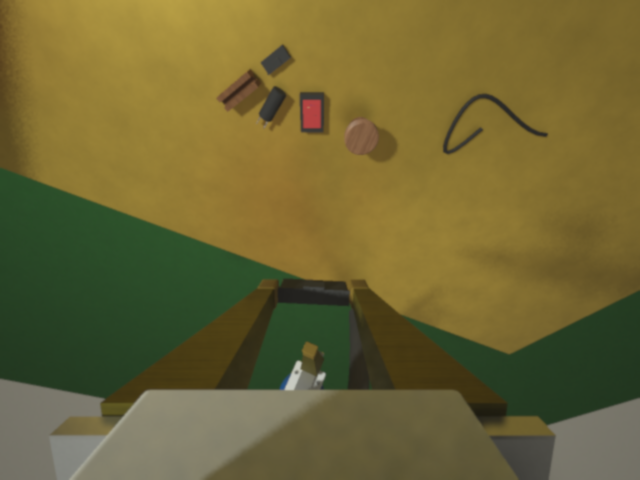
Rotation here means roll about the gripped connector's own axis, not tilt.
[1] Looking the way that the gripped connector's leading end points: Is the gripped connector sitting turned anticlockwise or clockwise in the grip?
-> Clockwise
